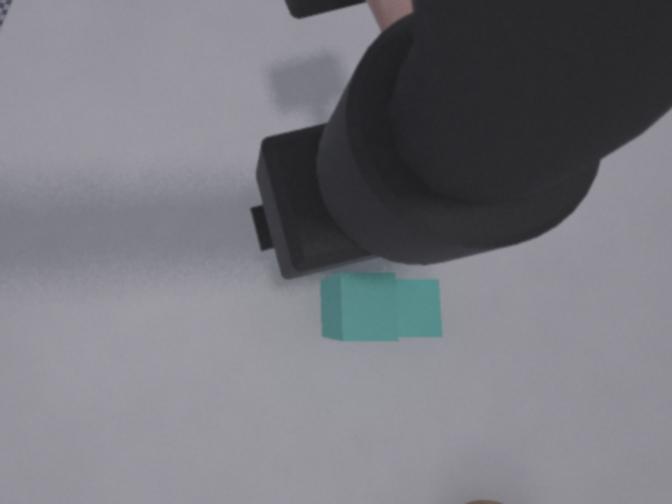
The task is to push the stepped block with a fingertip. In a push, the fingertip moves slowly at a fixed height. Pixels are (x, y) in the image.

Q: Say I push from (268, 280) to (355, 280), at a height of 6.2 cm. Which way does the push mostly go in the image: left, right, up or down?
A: right

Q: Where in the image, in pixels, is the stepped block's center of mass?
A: (366, 307)

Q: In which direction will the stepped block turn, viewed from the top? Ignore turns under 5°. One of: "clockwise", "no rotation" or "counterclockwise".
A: clockwise
